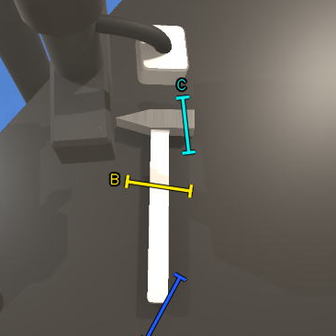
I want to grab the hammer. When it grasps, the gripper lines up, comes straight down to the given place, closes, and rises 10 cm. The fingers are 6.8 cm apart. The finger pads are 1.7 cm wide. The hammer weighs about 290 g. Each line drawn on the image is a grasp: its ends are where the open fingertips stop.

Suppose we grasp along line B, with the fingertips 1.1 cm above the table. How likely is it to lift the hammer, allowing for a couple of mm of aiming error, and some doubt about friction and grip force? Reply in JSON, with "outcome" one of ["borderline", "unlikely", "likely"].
{"outcome": "likely"}
